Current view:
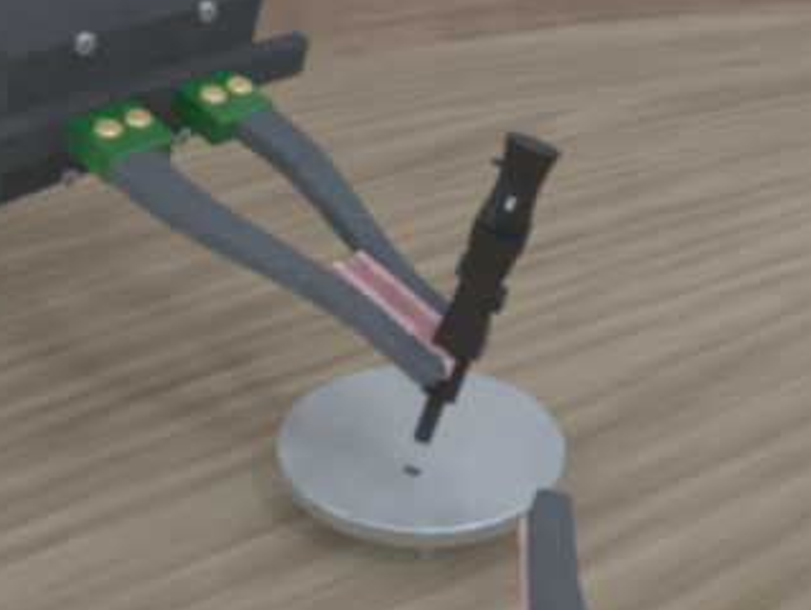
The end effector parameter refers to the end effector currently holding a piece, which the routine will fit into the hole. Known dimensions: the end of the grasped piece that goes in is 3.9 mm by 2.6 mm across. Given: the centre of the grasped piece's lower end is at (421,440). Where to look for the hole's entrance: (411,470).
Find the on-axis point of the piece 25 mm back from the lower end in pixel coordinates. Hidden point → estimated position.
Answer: (454,353)

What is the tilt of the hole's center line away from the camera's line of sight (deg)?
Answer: 54

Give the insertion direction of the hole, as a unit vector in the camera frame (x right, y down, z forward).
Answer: [-0.04, 0.79, 0.61]

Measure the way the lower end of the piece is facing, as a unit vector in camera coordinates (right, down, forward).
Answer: [-0.26, 0.63, 0.73]

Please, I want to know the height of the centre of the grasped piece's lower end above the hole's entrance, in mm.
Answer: 11

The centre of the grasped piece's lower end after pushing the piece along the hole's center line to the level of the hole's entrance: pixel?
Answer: (419,482)

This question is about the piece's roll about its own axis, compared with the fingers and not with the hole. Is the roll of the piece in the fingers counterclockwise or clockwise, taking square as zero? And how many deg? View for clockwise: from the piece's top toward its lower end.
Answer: Can't tell exactly from this view: probably between 16 deg counterclockwise and 72 deg counterclockwise. I'd look again from closer, or from another side.

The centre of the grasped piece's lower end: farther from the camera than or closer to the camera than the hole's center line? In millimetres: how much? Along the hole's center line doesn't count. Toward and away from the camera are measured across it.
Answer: 4 mm closer

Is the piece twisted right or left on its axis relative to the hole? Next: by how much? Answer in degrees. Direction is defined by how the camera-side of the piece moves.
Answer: Unclear from this view: probably between 20 deg left and 35 deg right. I'd look again from closer, or from another side.

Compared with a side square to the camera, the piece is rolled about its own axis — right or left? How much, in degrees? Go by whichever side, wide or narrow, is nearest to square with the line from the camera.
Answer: Can't tell exactly from this view: probably between 32 deg left and 24 deg right. A closer look or another angle would help.

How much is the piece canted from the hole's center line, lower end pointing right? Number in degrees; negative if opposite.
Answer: -13

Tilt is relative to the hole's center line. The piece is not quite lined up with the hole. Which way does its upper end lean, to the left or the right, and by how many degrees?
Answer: To the right, 13°

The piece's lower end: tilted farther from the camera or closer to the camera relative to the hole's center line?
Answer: Farther

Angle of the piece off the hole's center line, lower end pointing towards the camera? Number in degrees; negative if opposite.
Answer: -11
